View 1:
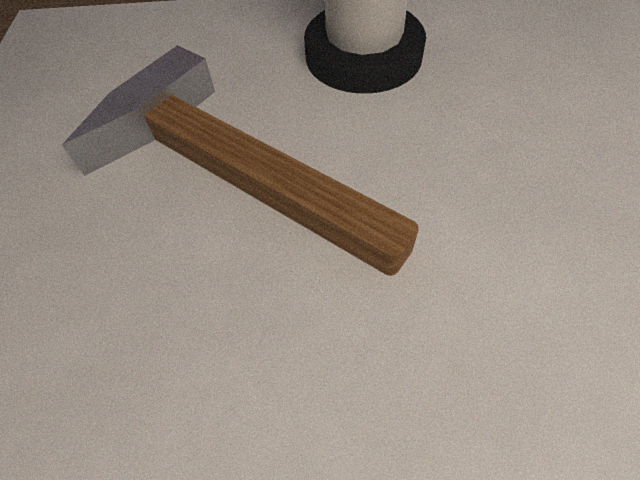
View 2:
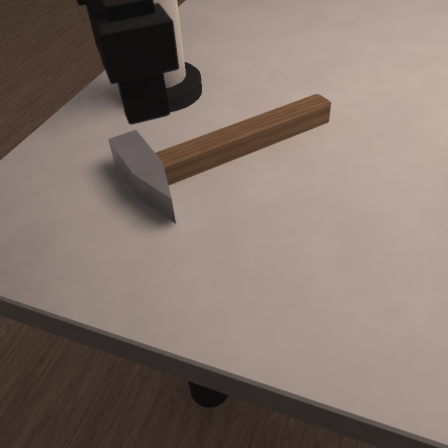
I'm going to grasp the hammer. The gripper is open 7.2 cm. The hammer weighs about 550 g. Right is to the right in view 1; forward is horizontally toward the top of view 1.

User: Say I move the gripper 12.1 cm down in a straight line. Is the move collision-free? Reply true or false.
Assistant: true
